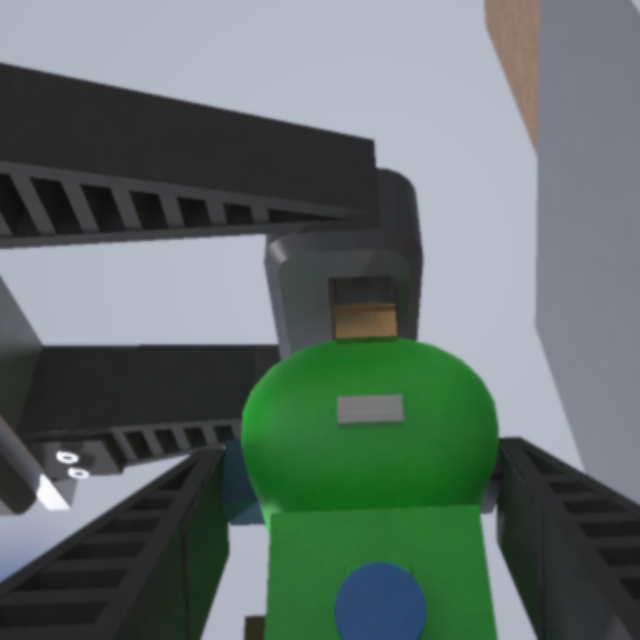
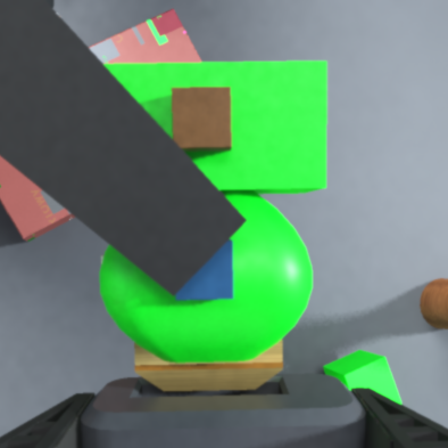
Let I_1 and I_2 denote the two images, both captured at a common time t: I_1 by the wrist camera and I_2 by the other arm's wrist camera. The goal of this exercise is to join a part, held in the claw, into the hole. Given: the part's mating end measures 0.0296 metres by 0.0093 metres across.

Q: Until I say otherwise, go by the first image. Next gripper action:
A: It's lined up and straight, so slide it straight in.
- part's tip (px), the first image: (365, 333)
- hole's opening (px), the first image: (364, 333)
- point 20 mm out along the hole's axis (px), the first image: (369, 437)
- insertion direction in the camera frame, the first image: [-0.04, -0.76, 0.65]
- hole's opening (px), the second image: (210, 386)
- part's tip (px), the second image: (210, 385)
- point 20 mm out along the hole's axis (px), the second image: (208, 292)
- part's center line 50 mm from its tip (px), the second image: (204, 142)
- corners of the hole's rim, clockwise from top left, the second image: (142, 380), (278, 377), (284, 392), (134, 395)
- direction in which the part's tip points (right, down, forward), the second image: [0.02, 0.99, 0.11]
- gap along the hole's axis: 0 mm
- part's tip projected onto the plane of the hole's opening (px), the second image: (210, 386)
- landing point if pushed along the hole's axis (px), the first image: (364, 333)
